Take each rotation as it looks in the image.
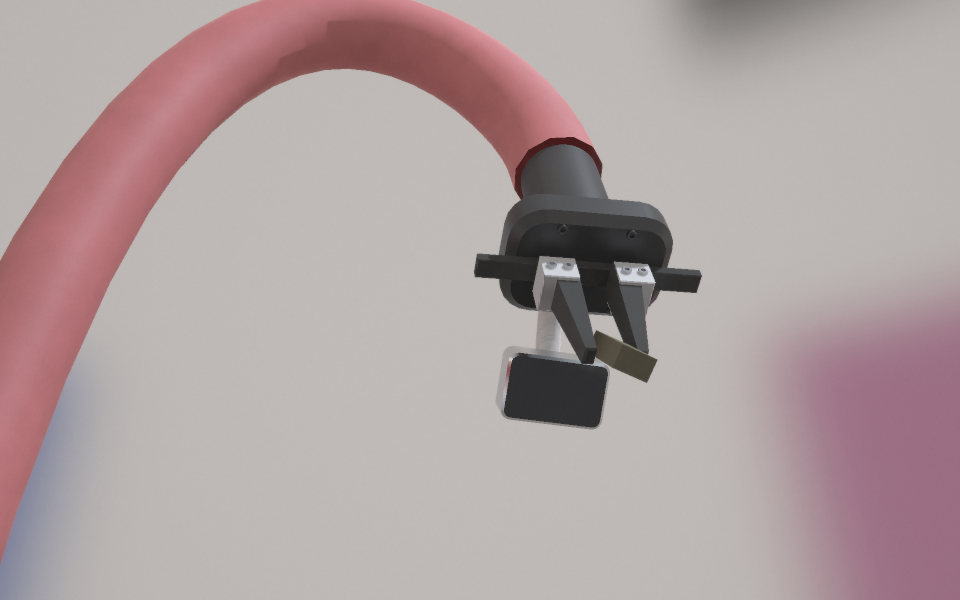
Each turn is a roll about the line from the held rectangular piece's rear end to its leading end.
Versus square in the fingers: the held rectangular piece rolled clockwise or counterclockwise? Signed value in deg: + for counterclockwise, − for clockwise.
-20
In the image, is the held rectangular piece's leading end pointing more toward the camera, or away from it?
toward
